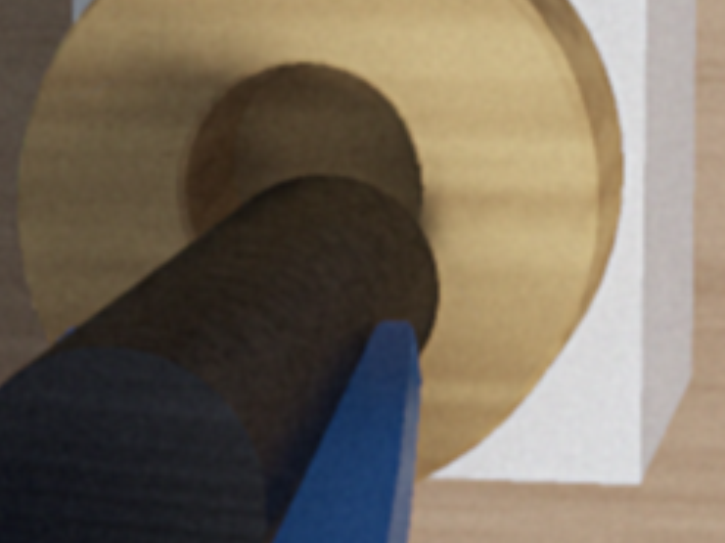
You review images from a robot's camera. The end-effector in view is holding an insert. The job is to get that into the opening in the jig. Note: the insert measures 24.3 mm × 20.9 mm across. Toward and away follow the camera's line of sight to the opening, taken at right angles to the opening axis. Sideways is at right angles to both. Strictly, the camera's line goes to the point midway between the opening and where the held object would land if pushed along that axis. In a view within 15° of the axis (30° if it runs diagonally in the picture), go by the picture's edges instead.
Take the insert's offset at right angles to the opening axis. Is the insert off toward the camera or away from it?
toward

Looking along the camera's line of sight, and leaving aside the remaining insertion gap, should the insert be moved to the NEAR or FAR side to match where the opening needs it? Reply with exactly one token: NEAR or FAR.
FAR

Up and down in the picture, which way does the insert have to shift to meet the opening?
Up

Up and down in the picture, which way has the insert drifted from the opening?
Down

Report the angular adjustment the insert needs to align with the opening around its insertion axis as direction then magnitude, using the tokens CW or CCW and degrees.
CCW 6

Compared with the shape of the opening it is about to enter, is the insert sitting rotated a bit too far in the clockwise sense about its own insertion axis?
Yes

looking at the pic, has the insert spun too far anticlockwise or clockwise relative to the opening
clockwise

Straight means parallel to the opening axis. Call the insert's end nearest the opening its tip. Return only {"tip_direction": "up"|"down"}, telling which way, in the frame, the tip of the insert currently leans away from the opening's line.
{"tip_direction": "up"}

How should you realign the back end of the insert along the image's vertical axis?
Tilt it up

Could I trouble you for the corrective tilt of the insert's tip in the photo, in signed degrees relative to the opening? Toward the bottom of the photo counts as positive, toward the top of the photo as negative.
+5°
